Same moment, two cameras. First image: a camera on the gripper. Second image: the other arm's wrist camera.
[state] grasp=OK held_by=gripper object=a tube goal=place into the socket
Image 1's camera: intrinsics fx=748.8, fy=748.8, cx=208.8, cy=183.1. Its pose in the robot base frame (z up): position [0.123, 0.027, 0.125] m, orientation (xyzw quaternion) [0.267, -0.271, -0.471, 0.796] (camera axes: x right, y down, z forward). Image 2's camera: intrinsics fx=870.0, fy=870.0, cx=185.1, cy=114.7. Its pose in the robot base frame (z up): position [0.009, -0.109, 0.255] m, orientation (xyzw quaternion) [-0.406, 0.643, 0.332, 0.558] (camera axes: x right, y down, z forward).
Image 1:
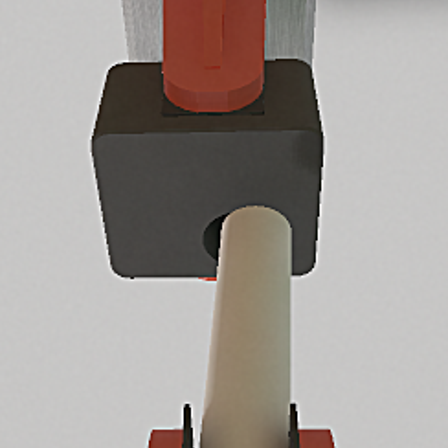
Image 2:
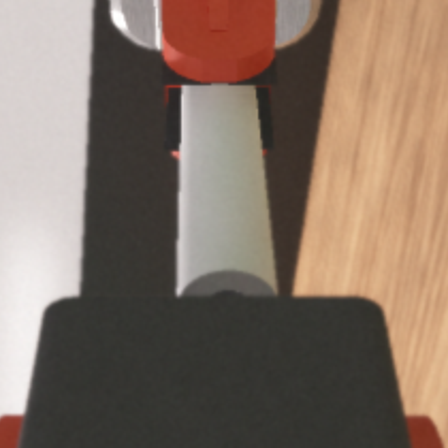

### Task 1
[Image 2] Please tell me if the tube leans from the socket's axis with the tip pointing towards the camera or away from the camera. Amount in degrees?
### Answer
towards, 3.9°

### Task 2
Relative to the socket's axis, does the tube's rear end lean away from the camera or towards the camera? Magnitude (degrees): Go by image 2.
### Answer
away, 3.9°

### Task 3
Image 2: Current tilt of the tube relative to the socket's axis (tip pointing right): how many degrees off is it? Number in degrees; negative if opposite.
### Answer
+0.5

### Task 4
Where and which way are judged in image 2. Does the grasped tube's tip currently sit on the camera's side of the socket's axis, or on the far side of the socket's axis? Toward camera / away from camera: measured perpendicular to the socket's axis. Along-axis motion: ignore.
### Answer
camera's side

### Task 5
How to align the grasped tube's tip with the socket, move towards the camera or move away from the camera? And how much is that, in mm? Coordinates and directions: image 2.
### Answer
away, 3 mm
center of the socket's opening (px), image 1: (240, 240)
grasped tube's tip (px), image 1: (256, 231)
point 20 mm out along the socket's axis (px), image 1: (241, 315)
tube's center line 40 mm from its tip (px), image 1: (246, 421)
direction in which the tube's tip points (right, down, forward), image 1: [0.08, -0.64, 0.76]
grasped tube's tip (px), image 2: (227, 306)
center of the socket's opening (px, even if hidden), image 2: (147, 376)
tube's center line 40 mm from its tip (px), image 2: (220, 126)
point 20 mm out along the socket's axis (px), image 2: (154, 254)
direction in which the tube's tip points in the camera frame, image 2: [-0.01, 0.57, -0.82]
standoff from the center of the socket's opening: 8 mm
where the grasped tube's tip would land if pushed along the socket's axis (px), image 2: (229, 361)
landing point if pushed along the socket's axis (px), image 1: (254, 202)

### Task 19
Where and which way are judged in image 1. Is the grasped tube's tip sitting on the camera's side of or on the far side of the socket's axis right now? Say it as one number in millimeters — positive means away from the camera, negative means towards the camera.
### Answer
-10

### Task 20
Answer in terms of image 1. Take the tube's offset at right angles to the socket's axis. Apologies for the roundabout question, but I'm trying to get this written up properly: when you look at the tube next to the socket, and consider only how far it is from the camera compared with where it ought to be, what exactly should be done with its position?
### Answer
Move it farther from the camera

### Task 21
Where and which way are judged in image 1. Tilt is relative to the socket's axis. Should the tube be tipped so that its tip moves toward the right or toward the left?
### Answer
Its tip should move toward the left.

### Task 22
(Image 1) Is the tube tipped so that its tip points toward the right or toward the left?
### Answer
Its tip points toward the right.
